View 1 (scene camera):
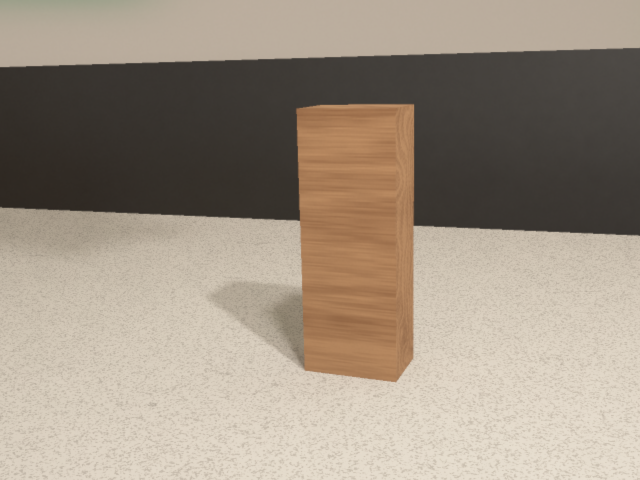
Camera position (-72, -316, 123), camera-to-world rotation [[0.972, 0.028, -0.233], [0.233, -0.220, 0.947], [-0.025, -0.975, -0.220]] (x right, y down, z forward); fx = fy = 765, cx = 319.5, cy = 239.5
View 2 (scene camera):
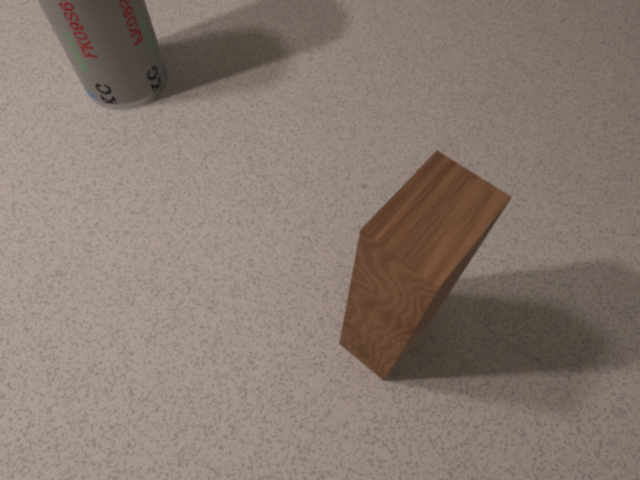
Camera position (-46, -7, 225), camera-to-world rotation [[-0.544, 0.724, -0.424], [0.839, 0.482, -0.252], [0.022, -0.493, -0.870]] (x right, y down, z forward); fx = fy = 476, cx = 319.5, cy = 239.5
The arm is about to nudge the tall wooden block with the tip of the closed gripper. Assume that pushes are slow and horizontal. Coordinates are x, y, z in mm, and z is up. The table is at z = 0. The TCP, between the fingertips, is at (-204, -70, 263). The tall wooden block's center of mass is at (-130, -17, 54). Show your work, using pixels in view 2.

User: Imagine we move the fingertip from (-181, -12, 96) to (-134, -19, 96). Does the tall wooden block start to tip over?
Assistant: Center of mass: (405, 287)
Path: (504, 138) to (430, 222)
The push is 96 mm up, and the edge of the base is 20 mm past the center of mass.
Tipping takes table friction over about 0.2, and most tables have more.
Answer: Yes
